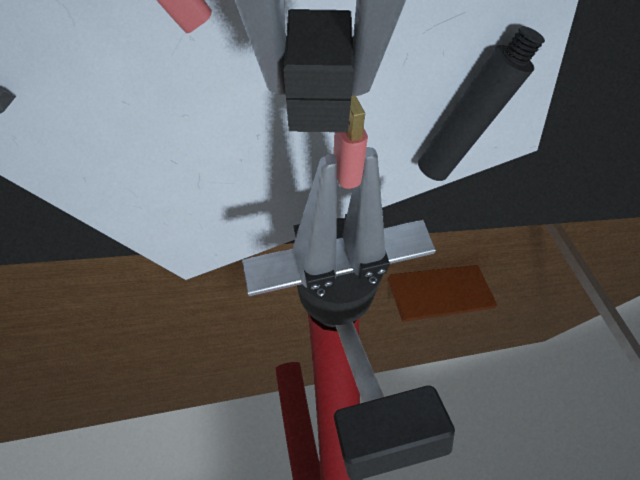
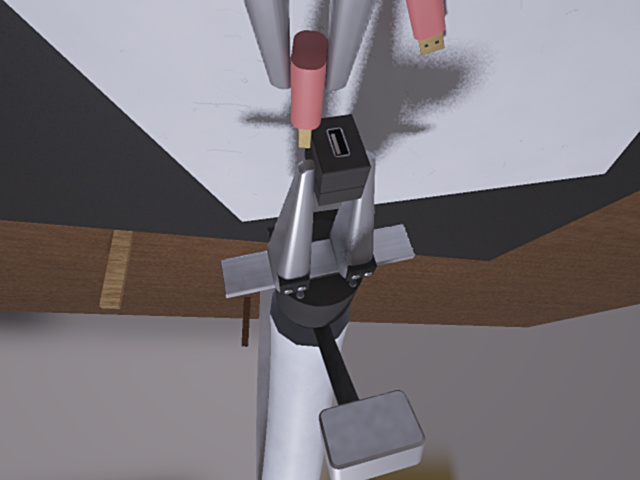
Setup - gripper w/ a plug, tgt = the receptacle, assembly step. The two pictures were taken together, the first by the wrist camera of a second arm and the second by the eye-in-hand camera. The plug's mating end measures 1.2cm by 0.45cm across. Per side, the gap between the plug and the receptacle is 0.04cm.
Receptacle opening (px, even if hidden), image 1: (318, 103)
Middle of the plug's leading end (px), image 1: (353, 102)
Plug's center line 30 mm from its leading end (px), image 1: (348, 162)
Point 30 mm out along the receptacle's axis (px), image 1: (317, 161)
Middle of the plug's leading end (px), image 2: (305, 134)
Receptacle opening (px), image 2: (338, 142)
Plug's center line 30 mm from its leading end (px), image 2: (308, 71)
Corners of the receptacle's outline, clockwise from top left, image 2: (327, 130), (340, 128), (349, 154), (335, 156)
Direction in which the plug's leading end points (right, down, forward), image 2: [-0.07, 0.39, 0.92]
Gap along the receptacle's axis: 3 mm
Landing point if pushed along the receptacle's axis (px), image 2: (305, 139)
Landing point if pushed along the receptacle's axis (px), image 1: (354, 96)
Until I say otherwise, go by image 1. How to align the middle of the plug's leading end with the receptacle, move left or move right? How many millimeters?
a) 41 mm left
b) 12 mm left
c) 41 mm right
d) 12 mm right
b
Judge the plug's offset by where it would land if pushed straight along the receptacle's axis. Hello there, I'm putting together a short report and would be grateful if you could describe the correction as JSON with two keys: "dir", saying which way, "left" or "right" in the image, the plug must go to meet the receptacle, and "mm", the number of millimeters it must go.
{"dir": "left", "mm": 12}
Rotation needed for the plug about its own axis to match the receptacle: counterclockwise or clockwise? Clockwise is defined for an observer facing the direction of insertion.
Counterclockwise
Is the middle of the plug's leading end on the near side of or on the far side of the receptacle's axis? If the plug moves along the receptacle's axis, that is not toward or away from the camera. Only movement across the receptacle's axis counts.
Far side
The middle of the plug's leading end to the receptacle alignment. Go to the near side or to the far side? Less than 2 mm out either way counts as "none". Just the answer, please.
Near side
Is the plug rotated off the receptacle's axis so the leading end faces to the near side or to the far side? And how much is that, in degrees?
Far side, 2 deg
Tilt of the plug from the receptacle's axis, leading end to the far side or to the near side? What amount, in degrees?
Far side, 2 deg
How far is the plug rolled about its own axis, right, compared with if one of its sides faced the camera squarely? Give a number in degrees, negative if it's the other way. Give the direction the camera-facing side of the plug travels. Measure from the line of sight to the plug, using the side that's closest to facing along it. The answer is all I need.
23
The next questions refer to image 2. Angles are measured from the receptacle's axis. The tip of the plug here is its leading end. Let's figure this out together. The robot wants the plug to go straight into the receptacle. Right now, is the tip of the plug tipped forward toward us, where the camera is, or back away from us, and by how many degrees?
Back away from us, 3 degrees.
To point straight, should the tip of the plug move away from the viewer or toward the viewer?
toward
